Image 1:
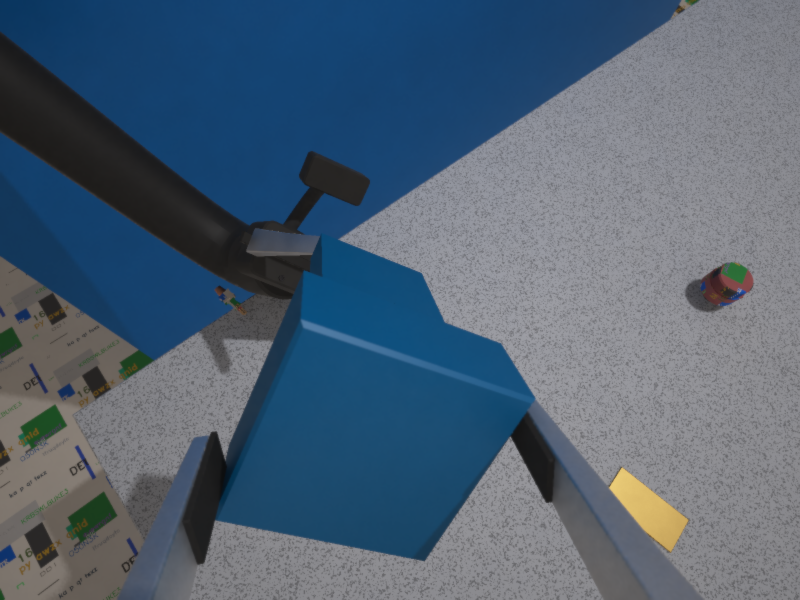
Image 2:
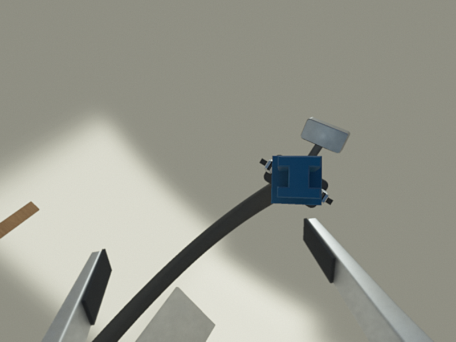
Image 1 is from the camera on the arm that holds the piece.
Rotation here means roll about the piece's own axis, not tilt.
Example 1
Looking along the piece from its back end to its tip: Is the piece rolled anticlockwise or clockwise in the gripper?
clockwise
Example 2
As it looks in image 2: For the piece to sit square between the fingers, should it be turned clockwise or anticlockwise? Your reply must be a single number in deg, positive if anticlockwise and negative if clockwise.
-30
